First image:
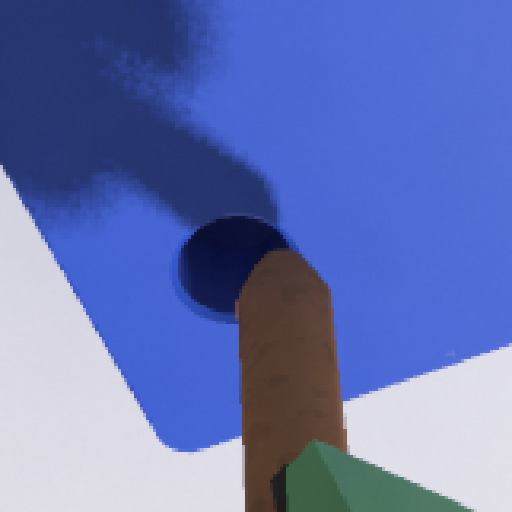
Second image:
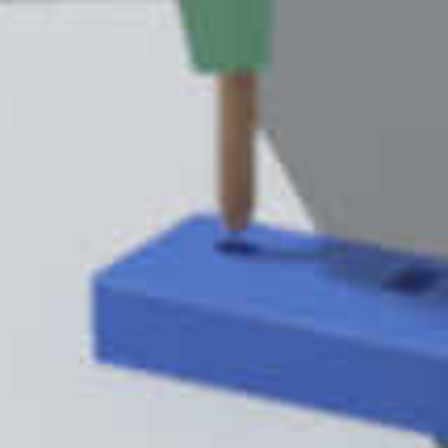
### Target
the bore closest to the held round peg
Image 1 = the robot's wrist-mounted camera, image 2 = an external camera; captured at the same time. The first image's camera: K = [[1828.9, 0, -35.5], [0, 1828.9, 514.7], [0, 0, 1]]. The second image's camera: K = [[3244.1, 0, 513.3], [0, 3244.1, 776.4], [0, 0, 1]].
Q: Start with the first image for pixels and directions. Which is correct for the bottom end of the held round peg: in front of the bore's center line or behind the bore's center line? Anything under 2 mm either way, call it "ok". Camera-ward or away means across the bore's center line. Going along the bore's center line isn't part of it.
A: In front

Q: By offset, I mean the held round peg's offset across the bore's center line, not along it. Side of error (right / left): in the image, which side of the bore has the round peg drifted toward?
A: Right

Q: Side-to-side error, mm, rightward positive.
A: 4 mm
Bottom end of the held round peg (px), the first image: [282, 272]
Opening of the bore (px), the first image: [235, 270]
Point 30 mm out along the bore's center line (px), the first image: [245, 492]
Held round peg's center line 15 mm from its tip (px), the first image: [290, 380]
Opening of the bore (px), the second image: [242, 245]
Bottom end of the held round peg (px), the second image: [236, 229]
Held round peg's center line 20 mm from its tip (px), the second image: [236, 128]
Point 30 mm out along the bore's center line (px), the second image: [242, 95]
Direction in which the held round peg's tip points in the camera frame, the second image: [-0.04, 0.87, 0.49]
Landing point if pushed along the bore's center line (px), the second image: [236, 254]
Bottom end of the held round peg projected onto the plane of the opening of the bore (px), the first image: [279, 239]
